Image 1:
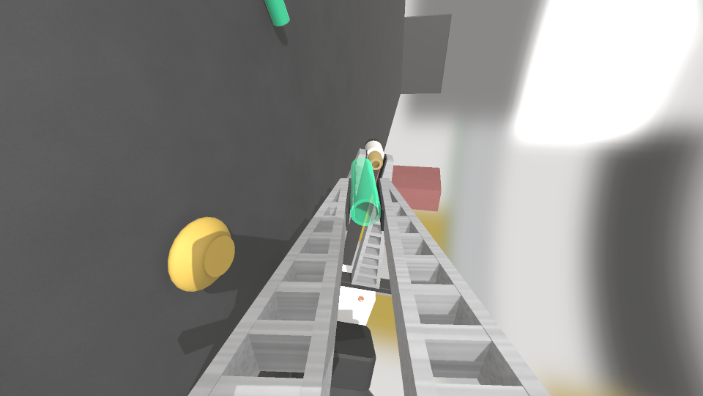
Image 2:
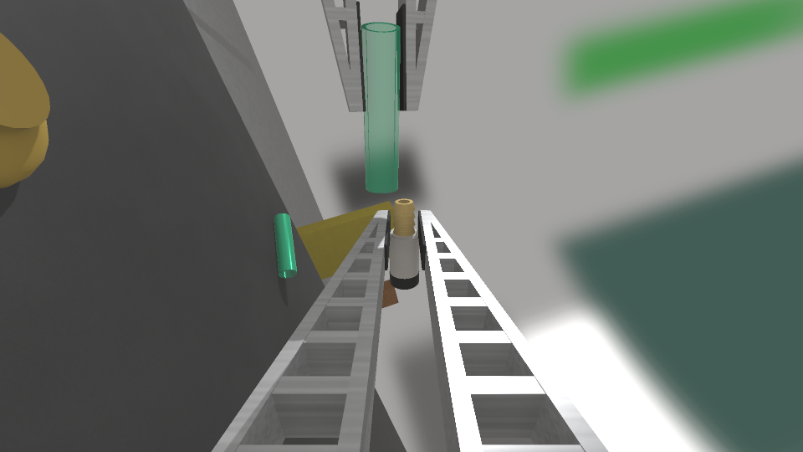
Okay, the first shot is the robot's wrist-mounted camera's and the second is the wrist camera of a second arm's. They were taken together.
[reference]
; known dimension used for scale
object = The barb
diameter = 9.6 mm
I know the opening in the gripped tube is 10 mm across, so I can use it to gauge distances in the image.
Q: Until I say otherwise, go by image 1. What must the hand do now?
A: Move the gripped tube 9.0 mm right and 1.2 mm to the far side. Then push it straight on.
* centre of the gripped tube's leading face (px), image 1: (361, 167)
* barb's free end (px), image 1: (375, 164)
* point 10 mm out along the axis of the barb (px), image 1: (376, 170)
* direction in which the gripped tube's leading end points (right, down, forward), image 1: [0.00, -0.45, 0.89]
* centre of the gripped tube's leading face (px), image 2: (382, 189)
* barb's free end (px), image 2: (404, 201)
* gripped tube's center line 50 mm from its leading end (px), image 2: (381, 45)
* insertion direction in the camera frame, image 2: [0.01, 0.92, 0.39]
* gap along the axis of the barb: 5.9 mm
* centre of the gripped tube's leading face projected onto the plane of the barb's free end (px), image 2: (382, 203)
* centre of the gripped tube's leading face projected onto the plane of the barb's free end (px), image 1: (361, 164)

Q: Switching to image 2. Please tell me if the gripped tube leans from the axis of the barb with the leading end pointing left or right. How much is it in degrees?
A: left, 1.6 deg
